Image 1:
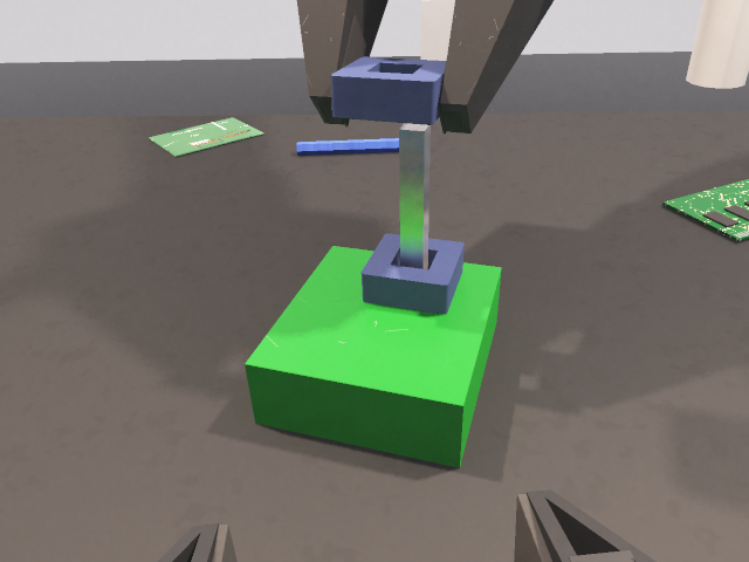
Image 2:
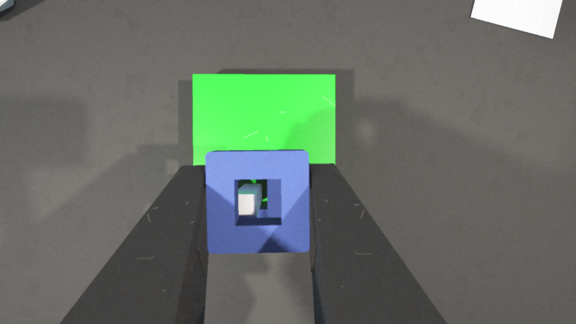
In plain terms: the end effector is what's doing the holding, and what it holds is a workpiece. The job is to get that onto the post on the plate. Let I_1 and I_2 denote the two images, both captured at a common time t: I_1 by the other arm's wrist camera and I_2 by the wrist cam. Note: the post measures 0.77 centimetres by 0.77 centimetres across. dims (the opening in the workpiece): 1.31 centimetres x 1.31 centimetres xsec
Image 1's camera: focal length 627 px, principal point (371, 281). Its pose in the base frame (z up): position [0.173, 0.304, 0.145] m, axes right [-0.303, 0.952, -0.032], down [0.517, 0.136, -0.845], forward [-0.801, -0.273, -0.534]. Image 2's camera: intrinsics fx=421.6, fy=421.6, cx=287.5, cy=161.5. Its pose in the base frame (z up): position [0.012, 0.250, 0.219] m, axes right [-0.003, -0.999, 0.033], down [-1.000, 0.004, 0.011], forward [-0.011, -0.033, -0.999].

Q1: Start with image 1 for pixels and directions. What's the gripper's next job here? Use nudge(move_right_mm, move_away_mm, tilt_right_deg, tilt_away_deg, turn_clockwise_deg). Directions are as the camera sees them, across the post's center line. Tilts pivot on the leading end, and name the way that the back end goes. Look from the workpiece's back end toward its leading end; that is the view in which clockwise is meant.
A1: nudge(5.8, 2.2, -1, -3, 1)
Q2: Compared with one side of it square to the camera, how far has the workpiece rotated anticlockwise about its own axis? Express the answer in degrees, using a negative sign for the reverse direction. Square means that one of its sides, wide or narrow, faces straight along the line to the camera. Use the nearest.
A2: -15
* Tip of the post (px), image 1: (415, 126)
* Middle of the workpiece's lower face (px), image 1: (394, 108)
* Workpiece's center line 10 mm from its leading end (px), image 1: (395, 72)
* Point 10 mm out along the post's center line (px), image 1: (415, 92)
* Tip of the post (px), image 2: (244, 206)
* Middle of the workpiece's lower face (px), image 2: (259, 196)
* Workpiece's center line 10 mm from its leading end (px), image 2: (258, 201)
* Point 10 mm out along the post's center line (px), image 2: (242, 210)
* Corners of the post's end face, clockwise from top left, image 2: (232, 194), (256, 194), (256, 218), (232, 218)
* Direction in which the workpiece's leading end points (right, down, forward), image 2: [-0.02, -0.06, 1.00]
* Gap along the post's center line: 6.0 mm
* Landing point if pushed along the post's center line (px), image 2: (260, 194)
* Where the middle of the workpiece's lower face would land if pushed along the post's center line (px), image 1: (395, 129)
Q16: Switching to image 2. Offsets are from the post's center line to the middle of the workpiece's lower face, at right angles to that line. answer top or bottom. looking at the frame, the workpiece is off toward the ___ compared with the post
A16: top
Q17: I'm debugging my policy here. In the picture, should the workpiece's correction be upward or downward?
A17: Downward
